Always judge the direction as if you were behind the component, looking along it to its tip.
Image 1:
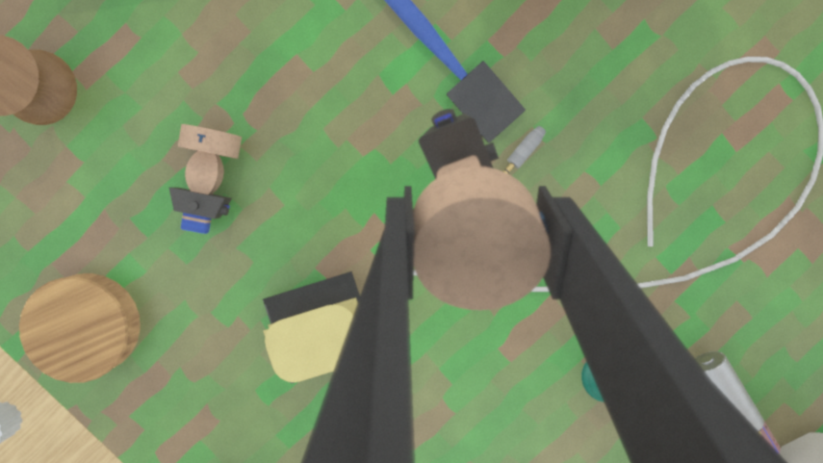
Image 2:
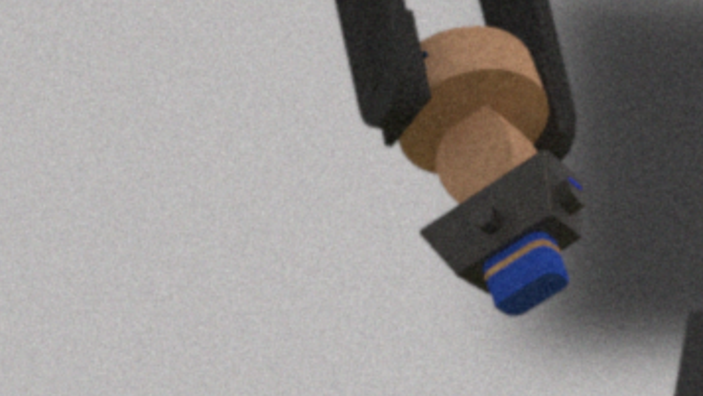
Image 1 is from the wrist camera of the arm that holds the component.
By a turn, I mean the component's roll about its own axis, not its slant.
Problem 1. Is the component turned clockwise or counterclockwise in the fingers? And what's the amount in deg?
Counterclockwise, 24°
